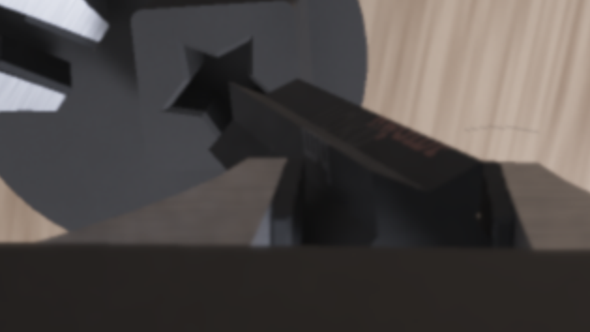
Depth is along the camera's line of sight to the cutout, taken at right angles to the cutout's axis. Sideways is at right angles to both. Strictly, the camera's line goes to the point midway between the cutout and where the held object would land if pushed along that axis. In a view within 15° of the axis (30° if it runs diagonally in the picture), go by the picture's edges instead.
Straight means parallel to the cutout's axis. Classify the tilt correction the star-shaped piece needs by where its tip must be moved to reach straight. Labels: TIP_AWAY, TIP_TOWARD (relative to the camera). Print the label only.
TIP_TOWARD

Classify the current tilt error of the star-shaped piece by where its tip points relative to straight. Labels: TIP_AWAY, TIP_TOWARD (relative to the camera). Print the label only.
TIP_AWAY

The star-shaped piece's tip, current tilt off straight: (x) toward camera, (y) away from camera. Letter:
y

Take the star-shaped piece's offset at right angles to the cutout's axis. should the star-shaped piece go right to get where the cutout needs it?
no

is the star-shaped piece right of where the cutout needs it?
yes

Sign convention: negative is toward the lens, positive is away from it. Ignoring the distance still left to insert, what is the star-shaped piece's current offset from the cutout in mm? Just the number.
-6.9

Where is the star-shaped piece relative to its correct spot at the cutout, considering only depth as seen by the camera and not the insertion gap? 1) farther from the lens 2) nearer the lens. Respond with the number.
2

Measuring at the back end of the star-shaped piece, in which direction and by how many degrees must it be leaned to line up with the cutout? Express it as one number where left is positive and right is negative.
+13°

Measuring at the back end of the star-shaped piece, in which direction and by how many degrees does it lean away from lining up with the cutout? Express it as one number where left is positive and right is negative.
-13°

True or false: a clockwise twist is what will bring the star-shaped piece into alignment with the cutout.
False

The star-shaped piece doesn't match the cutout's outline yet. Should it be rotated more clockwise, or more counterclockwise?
It should be rotated more counterclockwise.

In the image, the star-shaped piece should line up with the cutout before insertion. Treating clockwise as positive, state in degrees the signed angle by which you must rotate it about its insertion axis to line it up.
-4°
